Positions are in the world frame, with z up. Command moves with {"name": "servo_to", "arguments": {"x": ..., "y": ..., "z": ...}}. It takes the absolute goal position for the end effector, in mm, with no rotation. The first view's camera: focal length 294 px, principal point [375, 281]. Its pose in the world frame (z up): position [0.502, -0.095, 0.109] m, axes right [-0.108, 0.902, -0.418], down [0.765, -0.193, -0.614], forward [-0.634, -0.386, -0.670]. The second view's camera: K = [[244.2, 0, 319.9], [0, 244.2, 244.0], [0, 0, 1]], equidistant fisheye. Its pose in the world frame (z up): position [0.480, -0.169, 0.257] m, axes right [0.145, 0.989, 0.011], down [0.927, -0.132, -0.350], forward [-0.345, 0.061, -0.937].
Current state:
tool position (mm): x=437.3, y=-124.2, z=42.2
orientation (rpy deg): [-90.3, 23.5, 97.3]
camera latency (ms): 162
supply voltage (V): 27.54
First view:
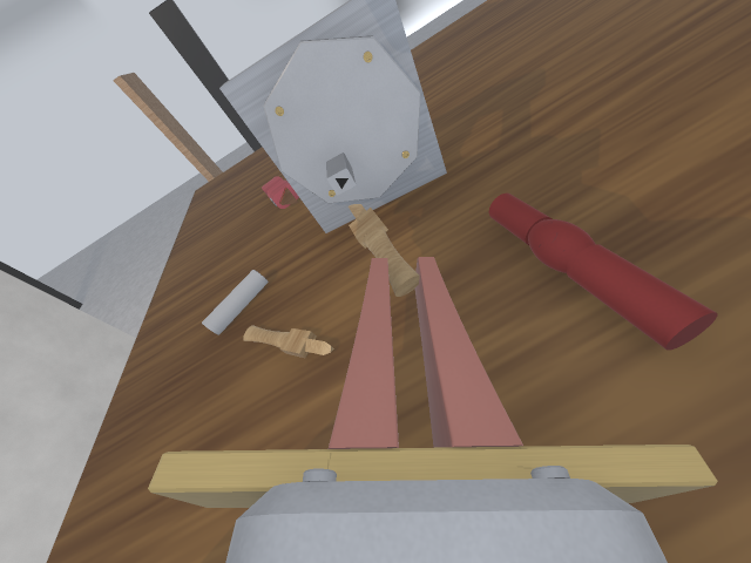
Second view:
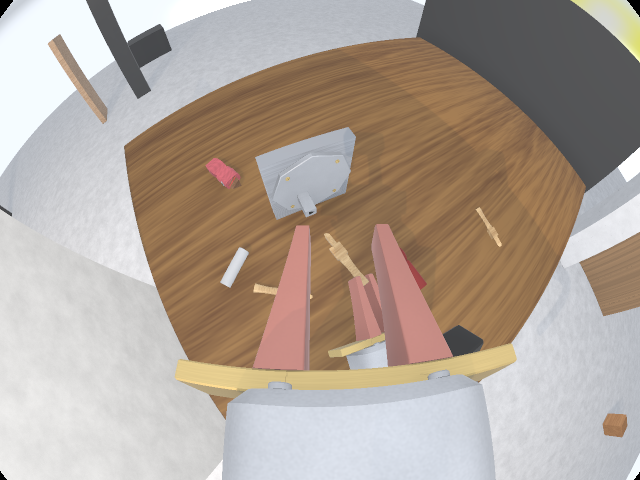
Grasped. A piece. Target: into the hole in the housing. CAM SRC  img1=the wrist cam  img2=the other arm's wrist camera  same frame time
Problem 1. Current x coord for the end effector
437.3 mm

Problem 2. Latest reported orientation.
[-90.3, 23.5, 97.3]
